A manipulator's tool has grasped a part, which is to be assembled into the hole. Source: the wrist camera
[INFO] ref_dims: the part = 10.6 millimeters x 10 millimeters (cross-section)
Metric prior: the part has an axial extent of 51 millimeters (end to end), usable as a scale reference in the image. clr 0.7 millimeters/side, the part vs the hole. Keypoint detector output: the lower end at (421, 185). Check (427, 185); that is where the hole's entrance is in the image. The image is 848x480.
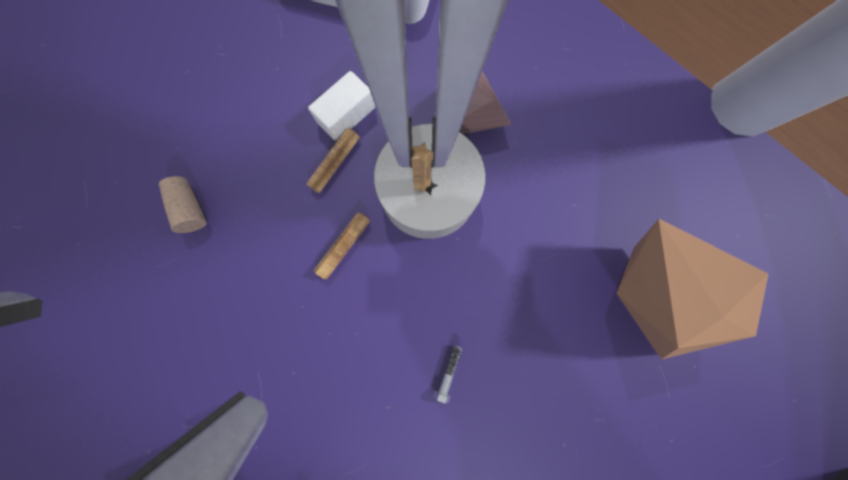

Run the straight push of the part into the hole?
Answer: No. Move the part 3.6 mm right. Then guide it straight in.
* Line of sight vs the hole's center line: 18°
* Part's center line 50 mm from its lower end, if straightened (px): (421, 152)
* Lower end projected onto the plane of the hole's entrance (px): (421, 185)
